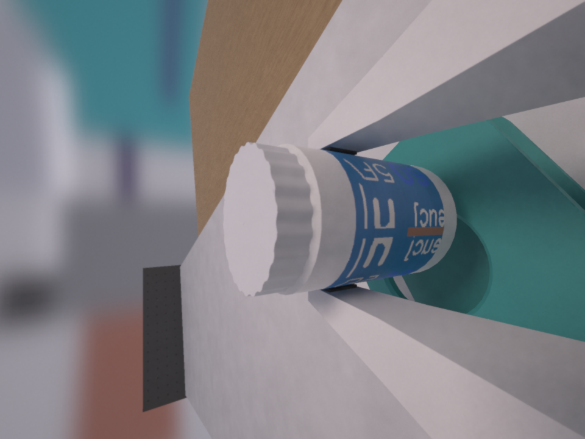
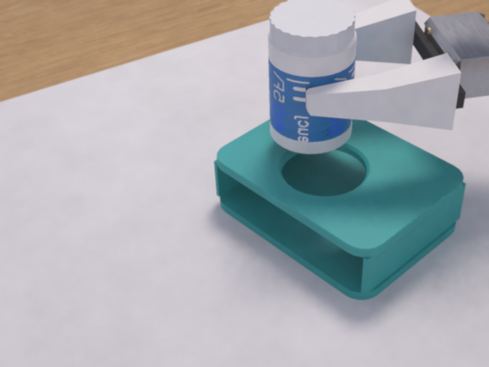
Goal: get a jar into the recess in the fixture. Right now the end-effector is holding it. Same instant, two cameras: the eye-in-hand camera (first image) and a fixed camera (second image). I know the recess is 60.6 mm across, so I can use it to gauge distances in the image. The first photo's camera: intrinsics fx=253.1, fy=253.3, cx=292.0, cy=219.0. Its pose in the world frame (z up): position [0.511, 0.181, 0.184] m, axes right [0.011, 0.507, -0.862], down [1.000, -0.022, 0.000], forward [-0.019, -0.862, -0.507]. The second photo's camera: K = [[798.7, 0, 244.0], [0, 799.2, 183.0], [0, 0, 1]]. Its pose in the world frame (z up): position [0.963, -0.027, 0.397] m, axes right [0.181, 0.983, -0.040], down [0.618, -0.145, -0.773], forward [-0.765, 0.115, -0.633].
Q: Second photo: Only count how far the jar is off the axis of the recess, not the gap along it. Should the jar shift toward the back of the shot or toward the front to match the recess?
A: Toward the front

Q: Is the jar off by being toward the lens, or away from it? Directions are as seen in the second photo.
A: Away from the lens, 23 mm.

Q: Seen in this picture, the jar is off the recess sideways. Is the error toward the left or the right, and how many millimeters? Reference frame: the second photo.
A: Toward the left, 10 mm
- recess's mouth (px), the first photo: (425, 263)
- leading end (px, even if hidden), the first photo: (402, 219)
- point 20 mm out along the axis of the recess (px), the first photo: (402, 266)
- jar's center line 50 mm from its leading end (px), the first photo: (331, 219)
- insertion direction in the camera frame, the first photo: [0.86, 0.00, 0.51]
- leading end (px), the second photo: (310, 131)
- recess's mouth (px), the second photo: (323, 166)
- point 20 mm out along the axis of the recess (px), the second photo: (324, 143)
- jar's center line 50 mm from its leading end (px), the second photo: (311, 71)
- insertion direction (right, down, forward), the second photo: [0.04, 0.77, 0.63]
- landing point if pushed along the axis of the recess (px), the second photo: (310, 147)
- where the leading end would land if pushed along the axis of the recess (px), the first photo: (418, 219)
